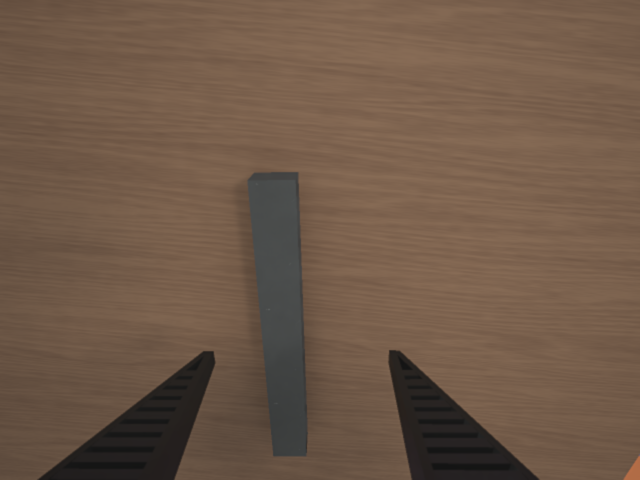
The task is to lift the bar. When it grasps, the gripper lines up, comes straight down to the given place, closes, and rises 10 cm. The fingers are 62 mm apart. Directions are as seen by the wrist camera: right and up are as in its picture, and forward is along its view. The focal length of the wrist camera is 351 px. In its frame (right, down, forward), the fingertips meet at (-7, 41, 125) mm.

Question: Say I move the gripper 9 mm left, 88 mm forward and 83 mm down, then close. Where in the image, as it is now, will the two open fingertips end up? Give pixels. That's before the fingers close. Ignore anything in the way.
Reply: (242, 446) and (344, 446)

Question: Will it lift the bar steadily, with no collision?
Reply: Yes

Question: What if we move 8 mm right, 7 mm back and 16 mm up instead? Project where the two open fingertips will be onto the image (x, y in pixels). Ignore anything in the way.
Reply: (230, 315) and (415, 314)

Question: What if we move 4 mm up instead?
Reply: (214, 346) and (388, 345)

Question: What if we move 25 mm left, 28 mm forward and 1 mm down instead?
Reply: (176, 337) and (317, 337)

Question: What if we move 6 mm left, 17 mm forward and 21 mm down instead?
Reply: (212, 393) and (365, 393)
